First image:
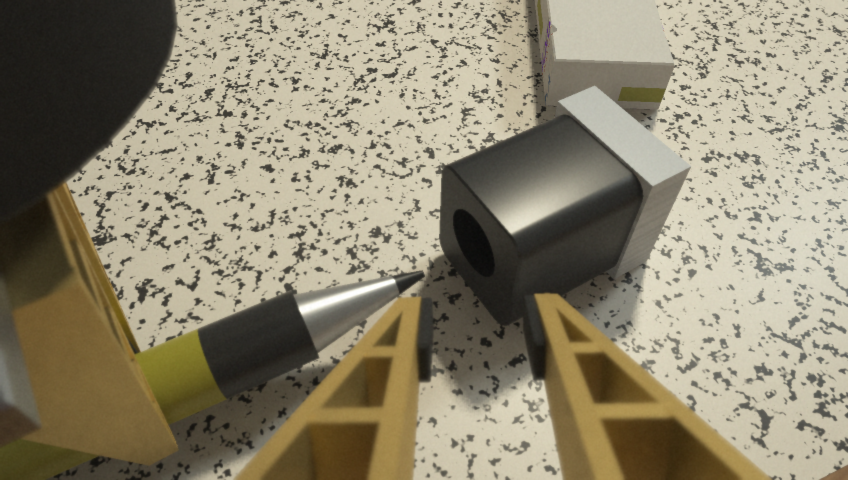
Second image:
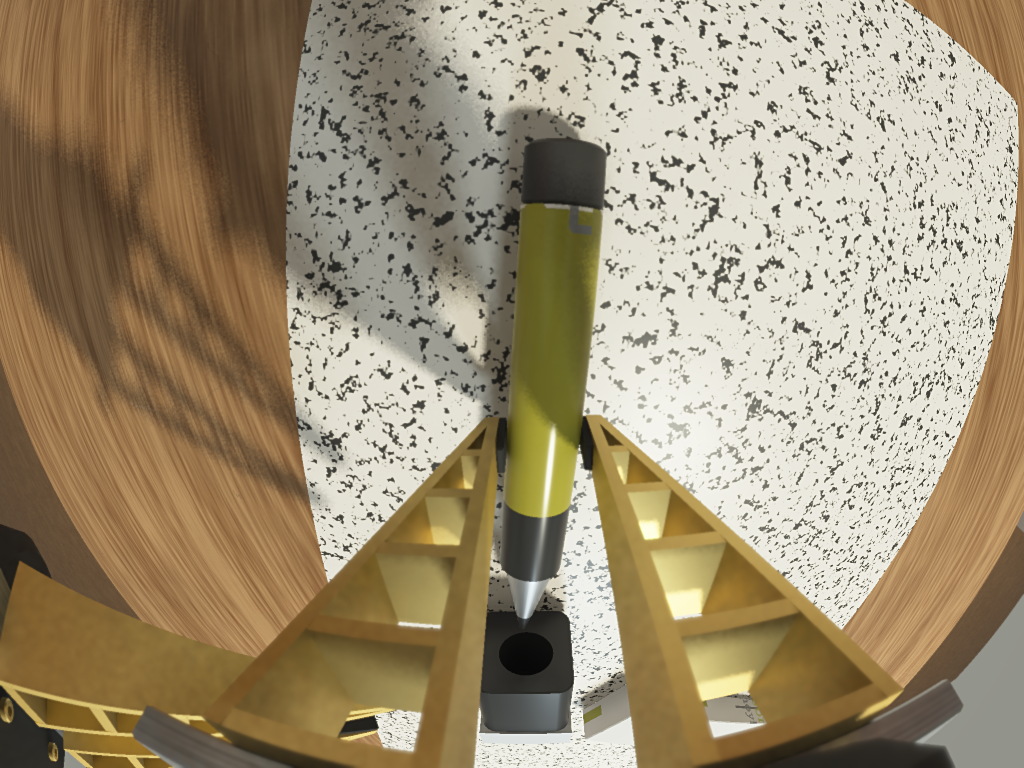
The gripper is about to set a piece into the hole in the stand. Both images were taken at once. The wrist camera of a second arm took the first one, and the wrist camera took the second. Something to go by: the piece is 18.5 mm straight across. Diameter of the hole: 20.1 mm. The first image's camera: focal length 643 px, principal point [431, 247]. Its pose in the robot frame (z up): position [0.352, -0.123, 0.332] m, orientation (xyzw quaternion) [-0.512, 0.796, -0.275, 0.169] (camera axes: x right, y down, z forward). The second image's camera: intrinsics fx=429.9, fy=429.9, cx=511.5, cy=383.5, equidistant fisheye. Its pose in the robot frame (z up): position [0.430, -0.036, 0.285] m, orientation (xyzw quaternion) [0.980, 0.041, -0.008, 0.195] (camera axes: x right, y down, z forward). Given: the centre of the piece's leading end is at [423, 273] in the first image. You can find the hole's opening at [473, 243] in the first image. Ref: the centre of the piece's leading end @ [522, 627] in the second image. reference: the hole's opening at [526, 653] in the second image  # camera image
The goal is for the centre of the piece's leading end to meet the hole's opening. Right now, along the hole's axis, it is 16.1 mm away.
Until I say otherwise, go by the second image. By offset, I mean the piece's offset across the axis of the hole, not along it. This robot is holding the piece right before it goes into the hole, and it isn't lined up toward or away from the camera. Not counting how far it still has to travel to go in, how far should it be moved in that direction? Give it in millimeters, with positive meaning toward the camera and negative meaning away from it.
+1 mm

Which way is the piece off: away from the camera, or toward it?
away

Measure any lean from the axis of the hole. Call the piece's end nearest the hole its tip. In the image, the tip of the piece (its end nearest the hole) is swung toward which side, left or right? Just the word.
left

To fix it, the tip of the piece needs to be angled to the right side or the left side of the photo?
It needs to be angled to the right side.

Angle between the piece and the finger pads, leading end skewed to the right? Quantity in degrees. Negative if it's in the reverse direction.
-6

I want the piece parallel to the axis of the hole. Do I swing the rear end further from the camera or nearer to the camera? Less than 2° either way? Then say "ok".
Nearer

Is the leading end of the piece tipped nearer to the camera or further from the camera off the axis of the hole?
Nearer

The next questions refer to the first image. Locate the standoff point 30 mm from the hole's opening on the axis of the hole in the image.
[374, 291]

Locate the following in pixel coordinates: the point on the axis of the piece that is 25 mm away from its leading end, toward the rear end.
[334, 311]

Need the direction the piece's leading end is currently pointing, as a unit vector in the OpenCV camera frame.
[0.90, -0.38, 0.23]

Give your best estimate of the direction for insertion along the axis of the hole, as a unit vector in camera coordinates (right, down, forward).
[0.85, -0.41, 0.33]

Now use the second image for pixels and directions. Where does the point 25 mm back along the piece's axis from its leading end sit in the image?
[528, 578]

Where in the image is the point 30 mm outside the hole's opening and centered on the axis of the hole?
[524, 606]

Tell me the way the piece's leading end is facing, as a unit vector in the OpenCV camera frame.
[-0.06, 0.94, 0.32]

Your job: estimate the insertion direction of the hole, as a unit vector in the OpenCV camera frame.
[0.04, 0.92, 0.38]

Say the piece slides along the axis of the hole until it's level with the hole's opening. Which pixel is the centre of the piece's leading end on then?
[523, 650]

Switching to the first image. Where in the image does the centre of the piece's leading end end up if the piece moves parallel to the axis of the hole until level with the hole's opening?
[474, 248]

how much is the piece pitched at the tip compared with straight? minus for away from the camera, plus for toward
+6°

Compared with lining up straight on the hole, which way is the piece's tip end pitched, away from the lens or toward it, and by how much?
Toward the lens, 6°
